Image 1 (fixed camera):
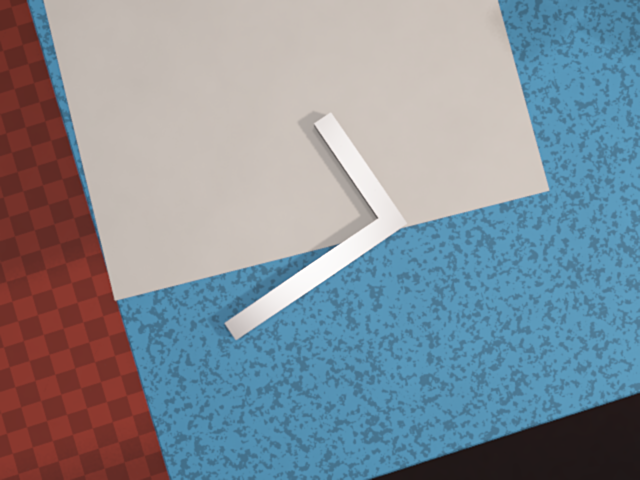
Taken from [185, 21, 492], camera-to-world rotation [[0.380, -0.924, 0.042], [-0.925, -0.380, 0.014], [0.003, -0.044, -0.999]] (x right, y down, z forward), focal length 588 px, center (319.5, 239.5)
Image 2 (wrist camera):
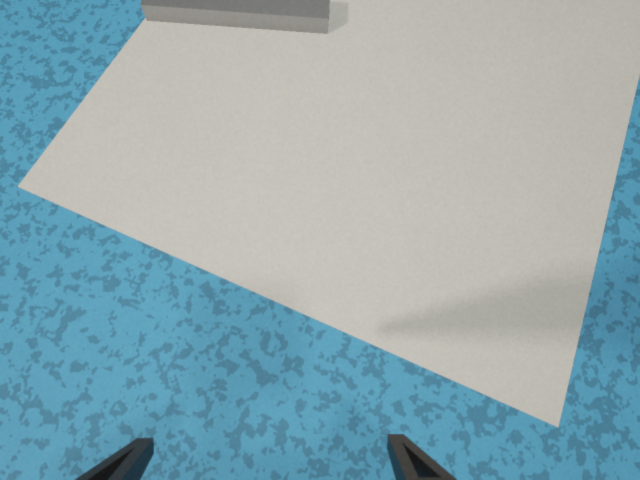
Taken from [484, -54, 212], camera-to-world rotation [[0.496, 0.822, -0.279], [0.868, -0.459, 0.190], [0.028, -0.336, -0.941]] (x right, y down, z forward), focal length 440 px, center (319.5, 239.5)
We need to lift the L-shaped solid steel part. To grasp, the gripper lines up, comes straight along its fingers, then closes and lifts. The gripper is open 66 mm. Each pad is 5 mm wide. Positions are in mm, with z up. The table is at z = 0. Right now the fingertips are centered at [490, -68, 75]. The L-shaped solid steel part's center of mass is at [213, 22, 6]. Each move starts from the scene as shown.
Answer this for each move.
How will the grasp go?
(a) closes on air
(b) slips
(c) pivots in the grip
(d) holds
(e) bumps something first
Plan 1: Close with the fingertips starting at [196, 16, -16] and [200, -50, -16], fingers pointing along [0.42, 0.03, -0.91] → e
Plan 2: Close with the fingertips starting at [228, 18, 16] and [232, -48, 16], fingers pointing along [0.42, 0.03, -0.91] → a
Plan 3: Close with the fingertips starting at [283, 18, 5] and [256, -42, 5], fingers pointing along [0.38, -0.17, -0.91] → e
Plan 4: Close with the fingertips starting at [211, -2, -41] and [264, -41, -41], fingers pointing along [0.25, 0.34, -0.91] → e
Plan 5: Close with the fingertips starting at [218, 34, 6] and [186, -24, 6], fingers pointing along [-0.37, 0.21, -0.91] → d
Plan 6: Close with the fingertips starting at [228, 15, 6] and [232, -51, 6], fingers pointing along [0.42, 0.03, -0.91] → c
